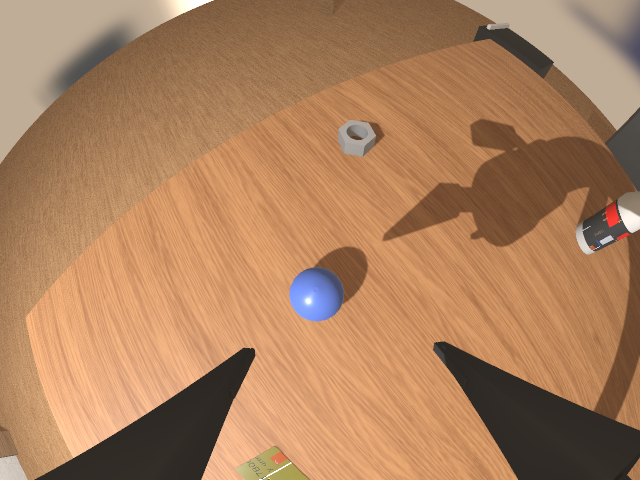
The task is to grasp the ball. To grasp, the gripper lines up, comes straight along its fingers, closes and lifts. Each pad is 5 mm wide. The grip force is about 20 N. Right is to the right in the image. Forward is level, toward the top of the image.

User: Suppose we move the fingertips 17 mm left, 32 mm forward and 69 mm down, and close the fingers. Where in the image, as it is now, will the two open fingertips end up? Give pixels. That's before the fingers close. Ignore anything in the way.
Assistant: (258, 303) and (374, 301)

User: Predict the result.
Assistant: The fingers miss it, and close on air.

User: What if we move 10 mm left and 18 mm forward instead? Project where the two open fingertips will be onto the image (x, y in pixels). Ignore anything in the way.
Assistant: (238, 315) and (414, 312)

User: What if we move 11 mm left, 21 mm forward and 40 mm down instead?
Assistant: (256, 315) and (392, 313)
